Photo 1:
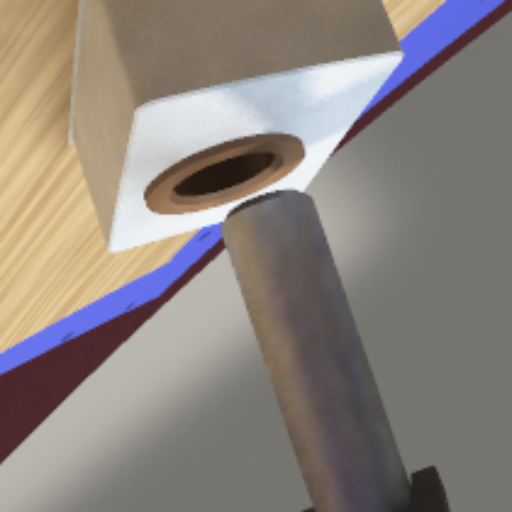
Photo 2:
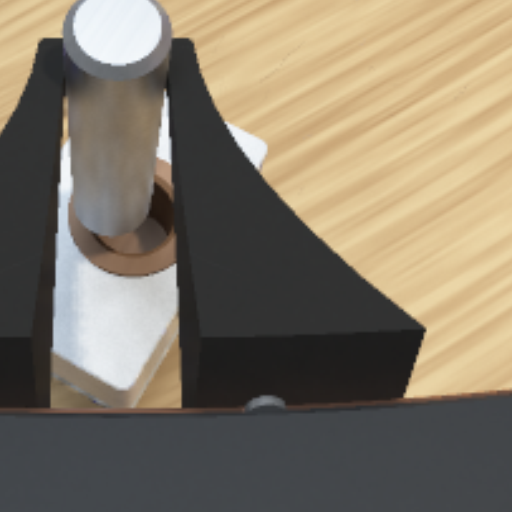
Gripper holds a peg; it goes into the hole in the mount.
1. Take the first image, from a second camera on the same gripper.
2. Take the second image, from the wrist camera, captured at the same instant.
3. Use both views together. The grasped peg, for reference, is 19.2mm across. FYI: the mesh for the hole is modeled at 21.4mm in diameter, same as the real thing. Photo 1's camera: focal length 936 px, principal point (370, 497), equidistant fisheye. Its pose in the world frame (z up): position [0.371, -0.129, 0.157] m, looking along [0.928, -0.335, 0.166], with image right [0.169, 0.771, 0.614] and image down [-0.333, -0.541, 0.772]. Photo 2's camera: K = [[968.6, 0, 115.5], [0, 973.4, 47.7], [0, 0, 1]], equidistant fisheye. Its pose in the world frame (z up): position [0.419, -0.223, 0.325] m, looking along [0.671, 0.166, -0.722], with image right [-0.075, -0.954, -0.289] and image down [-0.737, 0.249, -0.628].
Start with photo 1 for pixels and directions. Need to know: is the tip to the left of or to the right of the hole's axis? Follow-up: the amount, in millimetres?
right, 5.2 mm

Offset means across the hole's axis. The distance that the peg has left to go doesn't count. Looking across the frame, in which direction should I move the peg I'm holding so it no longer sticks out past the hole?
To the left.

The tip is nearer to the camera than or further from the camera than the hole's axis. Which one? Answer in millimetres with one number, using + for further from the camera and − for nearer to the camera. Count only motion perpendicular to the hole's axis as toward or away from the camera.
-1.8

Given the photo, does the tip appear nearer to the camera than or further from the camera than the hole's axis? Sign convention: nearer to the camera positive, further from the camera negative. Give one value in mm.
1.8
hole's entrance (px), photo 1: (226, 179)
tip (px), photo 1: (263, 205)
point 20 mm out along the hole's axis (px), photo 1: (258, 269)
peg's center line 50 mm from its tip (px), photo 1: (344, 444)
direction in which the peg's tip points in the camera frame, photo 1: [-0.32, -0.95, -0.06]
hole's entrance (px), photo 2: (133, 212)
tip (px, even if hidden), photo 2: (111, 202)
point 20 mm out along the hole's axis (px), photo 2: (134, 181)
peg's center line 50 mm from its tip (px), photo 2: (114, 112)
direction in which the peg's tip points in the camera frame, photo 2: [-0.02, 0.50, 0.86]
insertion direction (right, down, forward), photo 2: [0.00, 0.51, 0.86]
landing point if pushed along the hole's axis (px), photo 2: (111, 214)
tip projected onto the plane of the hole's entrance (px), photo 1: (250, 168)

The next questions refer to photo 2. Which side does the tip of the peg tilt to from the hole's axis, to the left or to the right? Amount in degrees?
left, 0.9°
